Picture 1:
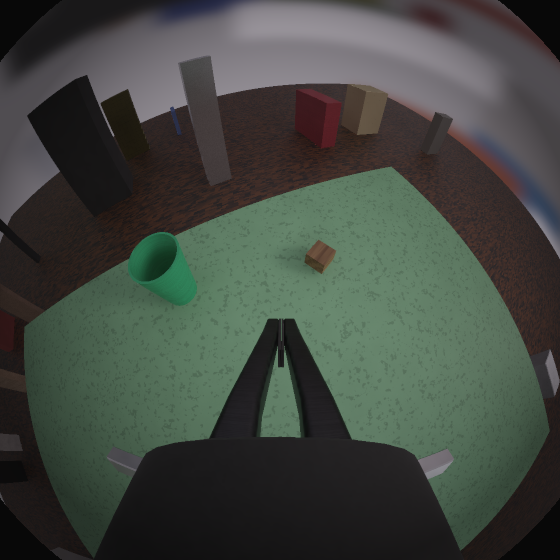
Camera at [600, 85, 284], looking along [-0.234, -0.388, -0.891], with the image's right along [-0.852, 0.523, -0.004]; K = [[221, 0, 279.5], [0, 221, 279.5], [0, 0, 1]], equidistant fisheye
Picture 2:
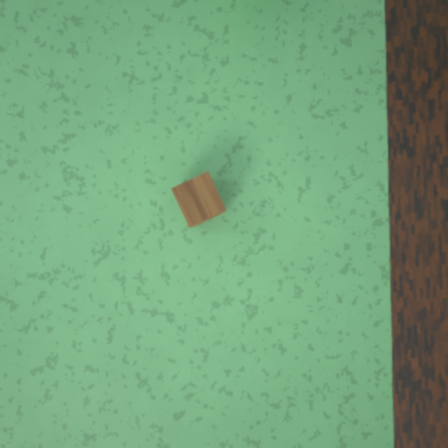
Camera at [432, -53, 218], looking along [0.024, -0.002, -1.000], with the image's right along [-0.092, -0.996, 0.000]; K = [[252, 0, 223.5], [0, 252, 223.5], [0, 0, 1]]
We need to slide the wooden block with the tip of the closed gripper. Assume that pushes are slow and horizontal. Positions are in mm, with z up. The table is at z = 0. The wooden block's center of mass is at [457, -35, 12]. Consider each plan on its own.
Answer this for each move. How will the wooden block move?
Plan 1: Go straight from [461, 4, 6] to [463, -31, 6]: It slides, and turns clockwise by about 45° (seen from above).
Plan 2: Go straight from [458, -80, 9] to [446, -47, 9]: It slides, and turns clockwise by about 50° (seen from above).
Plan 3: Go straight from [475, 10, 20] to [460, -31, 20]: It slides, and turns clockwise by about 10° (seen from above).
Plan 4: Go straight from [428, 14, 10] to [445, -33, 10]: It slides, and turns counterclockwise by about 30° (seen from above).
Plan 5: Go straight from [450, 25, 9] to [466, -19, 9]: It slides, and turns clockwise by about 25° (seen from above).
